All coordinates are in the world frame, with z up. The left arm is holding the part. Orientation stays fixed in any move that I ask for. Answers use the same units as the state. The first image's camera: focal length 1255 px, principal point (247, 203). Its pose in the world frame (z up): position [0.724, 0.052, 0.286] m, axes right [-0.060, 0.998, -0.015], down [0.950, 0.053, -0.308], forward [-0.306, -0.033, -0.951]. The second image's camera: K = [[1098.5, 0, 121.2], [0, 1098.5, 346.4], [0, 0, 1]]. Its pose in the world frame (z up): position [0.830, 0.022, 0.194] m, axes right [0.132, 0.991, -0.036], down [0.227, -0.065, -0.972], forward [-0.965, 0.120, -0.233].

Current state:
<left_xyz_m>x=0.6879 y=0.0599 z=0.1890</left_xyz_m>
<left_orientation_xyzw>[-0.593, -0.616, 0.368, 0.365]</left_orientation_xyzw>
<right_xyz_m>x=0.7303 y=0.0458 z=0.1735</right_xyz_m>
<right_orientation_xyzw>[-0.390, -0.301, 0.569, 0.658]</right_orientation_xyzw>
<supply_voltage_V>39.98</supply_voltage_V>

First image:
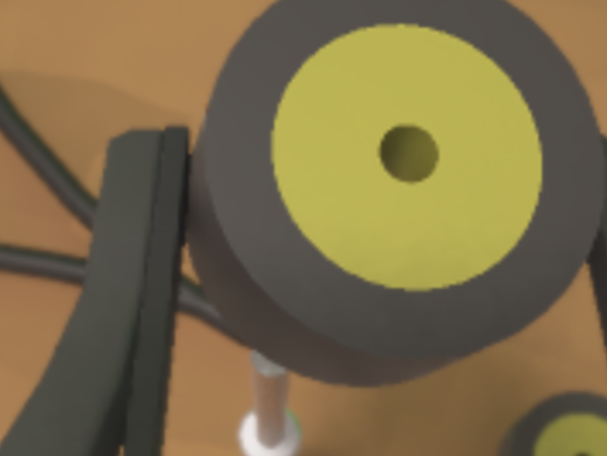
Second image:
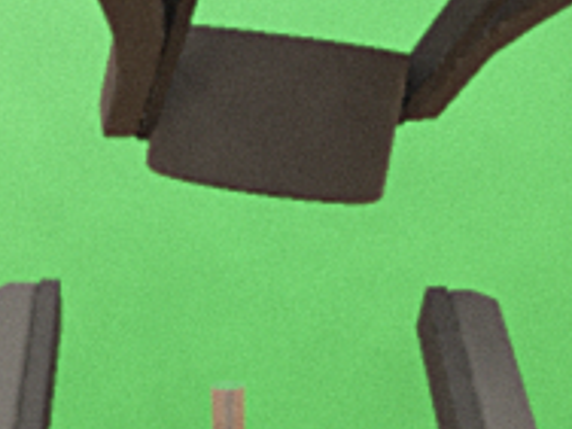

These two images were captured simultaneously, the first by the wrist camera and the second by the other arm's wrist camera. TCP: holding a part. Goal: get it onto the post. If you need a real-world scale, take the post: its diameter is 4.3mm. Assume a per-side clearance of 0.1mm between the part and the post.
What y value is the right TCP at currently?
0.0458
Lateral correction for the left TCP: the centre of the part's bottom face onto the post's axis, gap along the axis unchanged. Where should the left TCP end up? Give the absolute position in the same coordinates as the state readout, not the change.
x=0.6963 y=0.0531 z=0.1890
